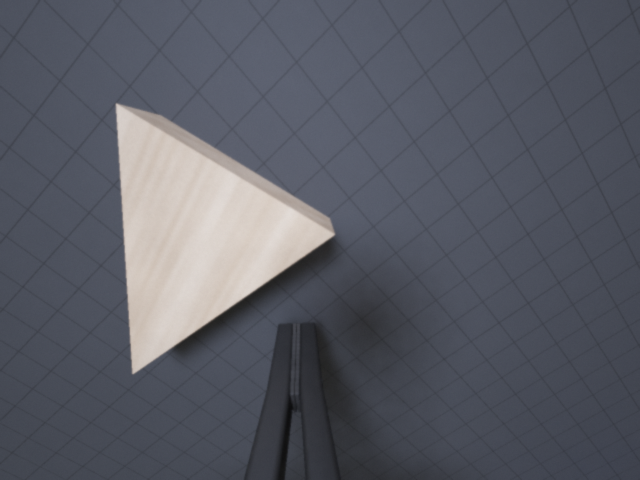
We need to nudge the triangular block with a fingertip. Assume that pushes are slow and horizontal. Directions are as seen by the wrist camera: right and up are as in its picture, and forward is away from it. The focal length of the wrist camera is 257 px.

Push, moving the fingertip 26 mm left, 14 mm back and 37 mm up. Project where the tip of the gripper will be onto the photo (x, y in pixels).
(229, 251)

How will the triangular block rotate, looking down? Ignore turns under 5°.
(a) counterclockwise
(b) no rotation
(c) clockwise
b
